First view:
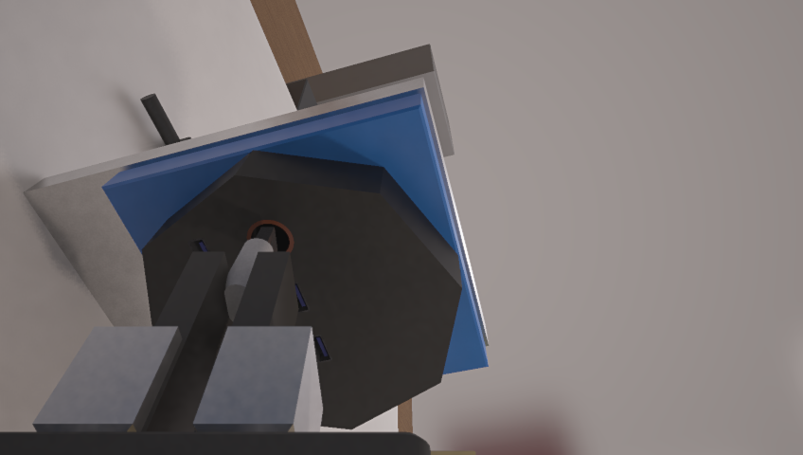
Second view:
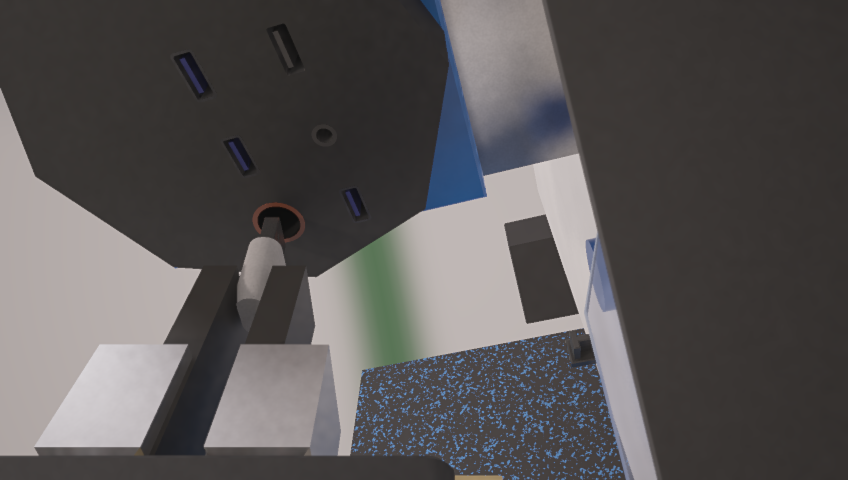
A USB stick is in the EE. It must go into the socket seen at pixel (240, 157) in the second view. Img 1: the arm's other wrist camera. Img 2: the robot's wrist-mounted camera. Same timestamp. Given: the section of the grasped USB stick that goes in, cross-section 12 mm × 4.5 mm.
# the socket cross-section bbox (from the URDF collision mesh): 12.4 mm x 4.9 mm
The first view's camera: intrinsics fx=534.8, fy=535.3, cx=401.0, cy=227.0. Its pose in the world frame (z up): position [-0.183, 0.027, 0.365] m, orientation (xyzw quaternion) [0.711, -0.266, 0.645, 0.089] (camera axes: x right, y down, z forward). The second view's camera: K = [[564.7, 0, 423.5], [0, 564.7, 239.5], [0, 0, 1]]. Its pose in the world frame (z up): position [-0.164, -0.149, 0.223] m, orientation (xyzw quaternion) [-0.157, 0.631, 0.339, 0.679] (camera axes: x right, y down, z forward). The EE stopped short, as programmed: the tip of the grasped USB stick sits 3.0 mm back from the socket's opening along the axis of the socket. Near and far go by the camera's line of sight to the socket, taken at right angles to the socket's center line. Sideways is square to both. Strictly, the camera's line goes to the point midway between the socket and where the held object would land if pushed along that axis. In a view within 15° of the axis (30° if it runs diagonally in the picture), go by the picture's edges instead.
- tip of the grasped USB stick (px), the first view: [270, 242]
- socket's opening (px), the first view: [296, 297]
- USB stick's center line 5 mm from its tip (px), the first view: [266, 250]
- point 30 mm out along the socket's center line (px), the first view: [277, 355]
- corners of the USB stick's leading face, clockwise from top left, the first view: [261, 226], [274, 226], [278, 257], [265, 257]
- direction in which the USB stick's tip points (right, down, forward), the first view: [0.03, -0.49, 0.87]
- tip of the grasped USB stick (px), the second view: [275, 232]
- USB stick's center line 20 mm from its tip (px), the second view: [264, 277]
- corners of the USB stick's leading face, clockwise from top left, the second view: [264, 217], [279, 216], [285, 246], [271, 246]
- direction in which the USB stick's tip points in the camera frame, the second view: [-0.03, -0.66, 0.75]
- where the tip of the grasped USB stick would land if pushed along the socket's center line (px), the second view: [277, 225]
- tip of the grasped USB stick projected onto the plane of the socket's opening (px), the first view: [272, 237]

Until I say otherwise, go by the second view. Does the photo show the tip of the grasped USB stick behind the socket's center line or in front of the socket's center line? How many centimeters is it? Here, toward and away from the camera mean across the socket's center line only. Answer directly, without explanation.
behind, 2.08 cm

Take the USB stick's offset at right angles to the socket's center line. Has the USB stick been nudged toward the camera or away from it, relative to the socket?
Away from it

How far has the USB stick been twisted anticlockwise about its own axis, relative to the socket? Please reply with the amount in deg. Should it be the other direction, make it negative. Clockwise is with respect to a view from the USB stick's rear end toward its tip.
-15

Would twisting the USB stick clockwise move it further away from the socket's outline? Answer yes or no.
Yes

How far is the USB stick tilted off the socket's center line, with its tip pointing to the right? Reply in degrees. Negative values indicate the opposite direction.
0

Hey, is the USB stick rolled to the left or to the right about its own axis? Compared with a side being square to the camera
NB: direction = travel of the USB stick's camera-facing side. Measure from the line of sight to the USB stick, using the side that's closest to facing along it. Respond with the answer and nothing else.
left
